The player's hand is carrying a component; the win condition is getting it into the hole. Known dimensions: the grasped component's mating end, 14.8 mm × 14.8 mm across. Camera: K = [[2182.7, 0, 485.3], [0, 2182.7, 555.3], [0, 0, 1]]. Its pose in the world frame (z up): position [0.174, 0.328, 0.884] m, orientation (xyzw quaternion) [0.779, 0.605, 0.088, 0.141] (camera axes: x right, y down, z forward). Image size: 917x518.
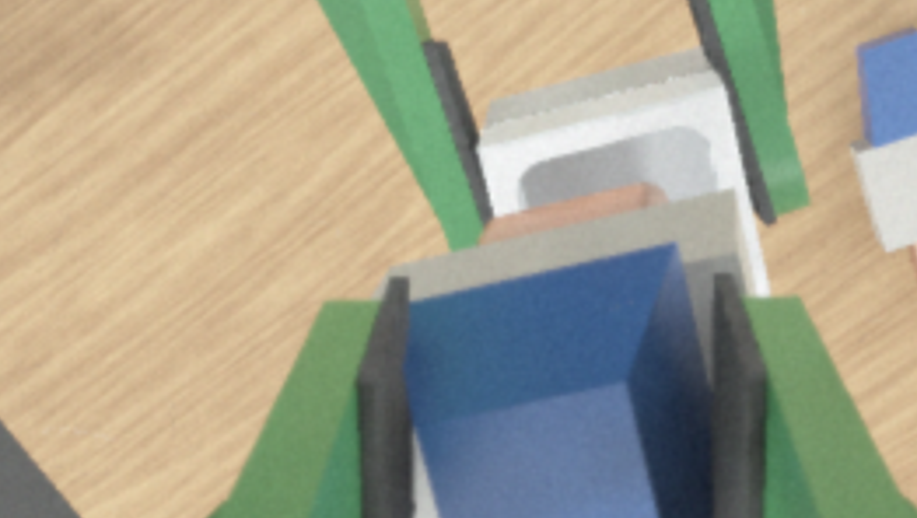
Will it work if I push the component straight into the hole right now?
No. Swing the component's back end 3.6° right, pivoting on its tip. Move the component 3.2 mm right and 1.7 mm up in the image. Then guide it straight in.
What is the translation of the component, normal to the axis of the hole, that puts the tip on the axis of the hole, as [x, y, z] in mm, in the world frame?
[-0.8, 3.5, 0.0]
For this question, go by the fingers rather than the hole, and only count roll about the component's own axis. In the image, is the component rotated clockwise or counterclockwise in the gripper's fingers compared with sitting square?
counterclockwise
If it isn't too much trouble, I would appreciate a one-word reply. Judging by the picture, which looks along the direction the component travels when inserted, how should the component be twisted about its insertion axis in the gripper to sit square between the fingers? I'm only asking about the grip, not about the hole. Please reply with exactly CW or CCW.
CW
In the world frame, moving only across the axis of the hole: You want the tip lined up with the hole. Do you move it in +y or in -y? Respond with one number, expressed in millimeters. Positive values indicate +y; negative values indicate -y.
+3.5
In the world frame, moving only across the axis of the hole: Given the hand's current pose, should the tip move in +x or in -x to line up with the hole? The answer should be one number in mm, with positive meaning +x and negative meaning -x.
-0.8
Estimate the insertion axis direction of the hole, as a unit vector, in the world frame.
[0.00, 0.00, -1.00]
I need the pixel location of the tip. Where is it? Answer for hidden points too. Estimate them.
(592, 289)
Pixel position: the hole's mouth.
(629, 240)
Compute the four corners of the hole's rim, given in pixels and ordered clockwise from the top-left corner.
(508, 168), (704, 118), (748, 310), (557, 357)
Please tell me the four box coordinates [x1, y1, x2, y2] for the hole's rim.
[508, 118, 748, 357]
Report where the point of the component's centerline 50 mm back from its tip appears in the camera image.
(546, 490)
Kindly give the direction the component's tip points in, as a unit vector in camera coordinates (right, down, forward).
[0.10, -0.34, 0.93]
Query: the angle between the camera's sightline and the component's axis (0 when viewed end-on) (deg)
13.4°
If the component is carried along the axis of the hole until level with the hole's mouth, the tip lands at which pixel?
(590, 260)
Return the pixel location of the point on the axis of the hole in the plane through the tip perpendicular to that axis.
(633, 267)
